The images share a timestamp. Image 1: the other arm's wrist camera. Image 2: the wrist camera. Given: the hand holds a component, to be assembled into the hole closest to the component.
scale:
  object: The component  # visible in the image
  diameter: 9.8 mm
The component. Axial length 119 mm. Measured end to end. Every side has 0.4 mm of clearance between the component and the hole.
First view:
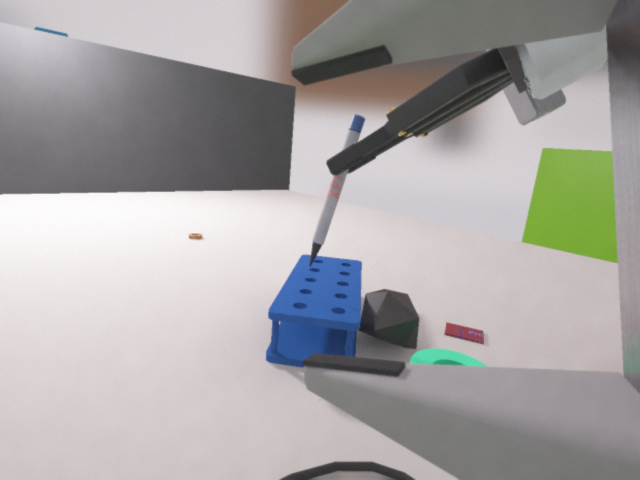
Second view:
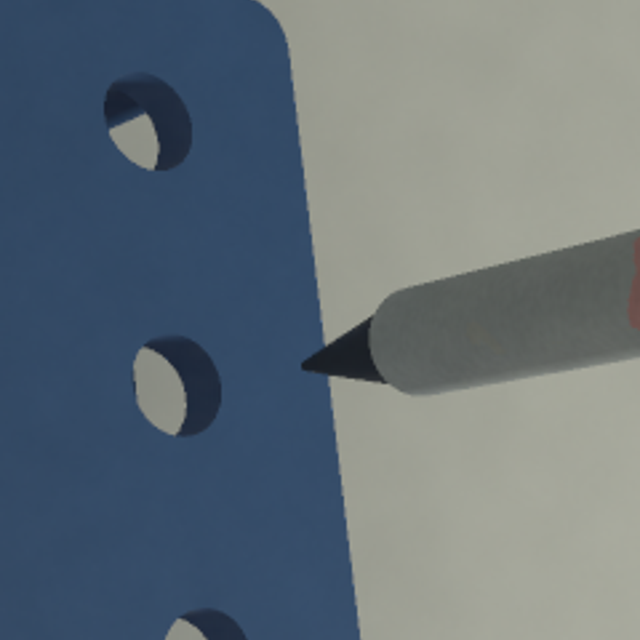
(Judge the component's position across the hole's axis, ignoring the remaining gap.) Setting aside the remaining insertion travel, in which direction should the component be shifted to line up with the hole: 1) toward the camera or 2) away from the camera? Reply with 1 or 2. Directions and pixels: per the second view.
2

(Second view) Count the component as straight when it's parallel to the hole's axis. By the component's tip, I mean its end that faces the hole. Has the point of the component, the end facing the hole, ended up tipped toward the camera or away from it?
Away from it

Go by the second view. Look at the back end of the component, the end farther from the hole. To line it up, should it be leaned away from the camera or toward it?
Away

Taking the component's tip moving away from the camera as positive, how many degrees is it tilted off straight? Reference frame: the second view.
14°

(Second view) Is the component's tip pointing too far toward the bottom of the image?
No

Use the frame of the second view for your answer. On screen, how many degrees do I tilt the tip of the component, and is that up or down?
3°, down

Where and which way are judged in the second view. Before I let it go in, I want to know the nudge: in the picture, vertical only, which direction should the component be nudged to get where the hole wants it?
Up

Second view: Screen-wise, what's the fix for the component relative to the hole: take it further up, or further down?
Take it further up on the screen.

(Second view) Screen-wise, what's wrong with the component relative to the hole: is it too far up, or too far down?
It's too far down on the screen.
